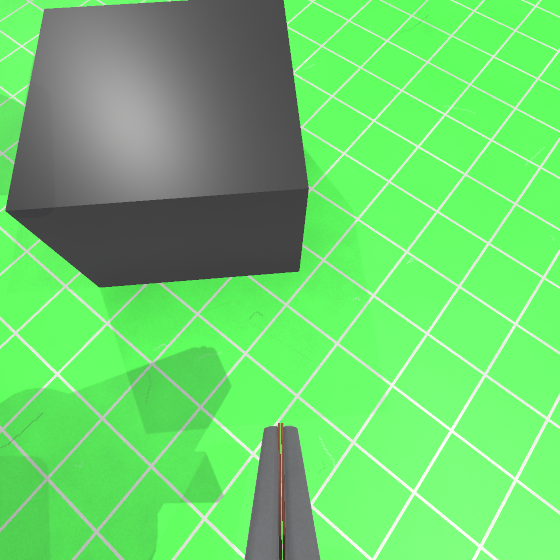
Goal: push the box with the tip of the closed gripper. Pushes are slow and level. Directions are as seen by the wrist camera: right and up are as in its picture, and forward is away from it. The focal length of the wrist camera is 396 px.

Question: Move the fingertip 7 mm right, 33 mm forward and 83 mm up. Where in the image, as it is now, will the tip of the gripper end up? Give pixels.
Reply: (299, 197)

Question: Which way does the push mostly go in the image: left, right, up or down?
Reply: up

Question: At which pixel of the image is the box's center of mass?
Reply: (183, 152)

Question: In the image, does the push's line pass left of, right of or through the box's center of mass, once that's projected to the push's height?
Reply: Right of it

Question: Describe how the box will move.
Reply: It slides, and turns counterclockwise by about 15° (seen from above).

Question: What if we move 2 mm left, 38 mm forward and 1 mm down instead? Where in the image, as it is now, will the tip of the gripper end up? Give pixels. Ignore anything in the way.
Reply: (275, 403)

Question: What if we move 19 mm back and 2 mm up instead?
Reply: (281, 459)

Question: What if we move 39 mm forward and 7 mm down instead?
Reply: (280, 416)
